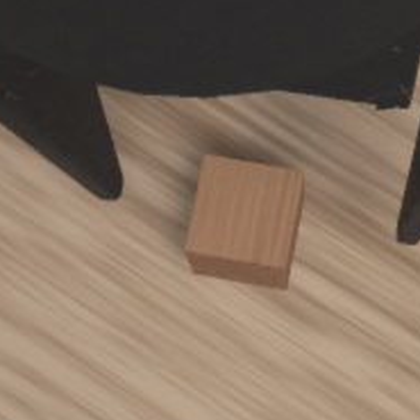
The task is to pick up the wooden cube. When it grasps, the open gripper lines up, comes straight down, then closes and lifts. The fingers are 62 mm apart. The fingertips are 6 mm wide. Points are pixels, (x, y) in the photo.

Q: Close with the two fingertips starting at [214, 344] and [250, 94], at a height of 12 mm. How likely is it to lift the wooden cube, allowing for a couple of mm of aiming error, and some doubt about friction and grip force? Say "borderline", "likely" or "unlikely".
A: likely
